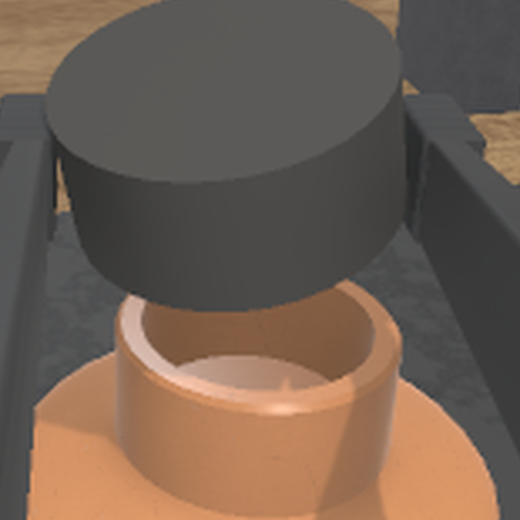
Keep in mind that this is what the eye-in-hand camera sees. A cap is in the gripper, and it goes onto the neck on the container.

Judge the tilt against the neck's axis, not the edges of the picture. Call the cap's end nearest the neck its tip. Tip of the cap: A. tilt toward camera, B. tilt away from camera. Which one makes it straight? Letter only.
A

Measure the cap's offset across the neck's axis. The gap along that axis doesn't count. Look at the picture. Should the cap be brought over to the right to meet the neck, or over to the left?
right

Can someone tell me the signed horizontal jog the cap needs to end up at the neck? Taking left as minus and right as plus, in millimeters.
+3.4 mm

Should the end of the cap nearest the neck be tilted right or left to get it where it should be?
left

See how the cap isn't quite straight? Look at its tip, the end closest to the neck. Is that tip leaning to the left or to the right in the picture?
Right
